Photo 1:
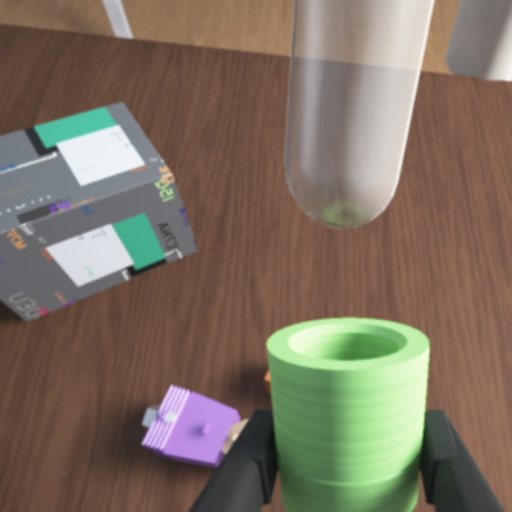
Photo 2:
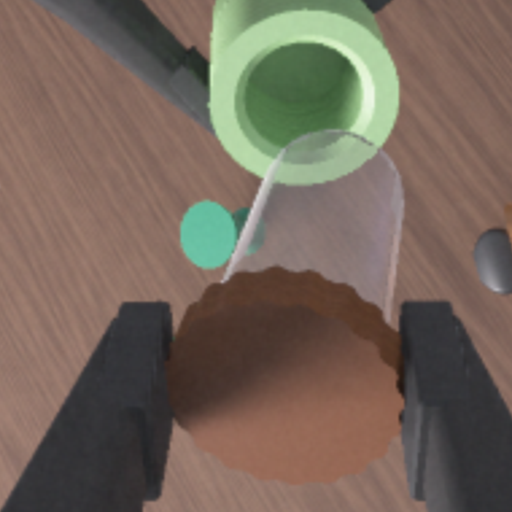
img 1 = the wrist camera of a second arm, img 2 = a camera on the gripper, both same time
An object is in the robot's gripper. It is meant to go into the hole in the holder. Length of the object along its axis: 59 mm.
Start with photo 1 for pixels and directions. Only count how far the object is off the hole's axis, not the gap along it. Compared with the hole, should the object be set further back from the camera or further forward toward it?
Further forward

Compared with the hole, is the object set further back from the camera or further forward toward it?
Further back

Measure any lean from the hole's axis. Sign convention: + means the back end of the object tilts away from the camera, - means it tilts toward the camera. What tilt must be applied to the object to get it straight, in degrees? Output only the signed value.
+10

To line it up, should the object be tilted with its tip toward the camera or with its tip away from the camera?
Tilt it 10° with its tip toward the camera.

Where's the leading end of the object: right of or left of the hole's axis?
left

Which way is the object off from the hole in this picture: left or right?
left

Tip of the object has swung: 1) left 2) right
1

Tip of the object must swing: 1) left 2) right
2
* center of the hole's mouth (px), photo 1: [348, 339]
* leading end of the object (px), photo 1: [335, 225]
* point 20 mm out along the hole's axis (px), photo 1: [347, 251]
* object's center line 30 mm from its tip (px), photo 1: [356, 55]
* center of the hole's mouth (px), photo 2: [304, 102]
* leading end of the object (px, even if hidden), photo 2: [340, 167]
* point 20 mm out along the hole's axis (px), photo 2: [313, 150]
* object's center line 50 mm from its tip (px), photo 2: [293, 351]
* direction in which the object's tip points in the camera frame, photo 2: [0.17, -0.53, 0.83]
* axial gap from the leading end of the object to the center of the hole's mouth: 25 mm
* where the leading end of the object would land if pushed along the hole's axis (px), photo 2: [327, 106]
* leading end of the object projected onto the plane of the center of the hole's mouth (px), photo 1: [337, 334]

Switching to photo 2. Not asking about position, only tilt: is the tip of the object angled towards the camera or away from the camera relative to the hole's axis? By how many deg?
away, 4 degrees
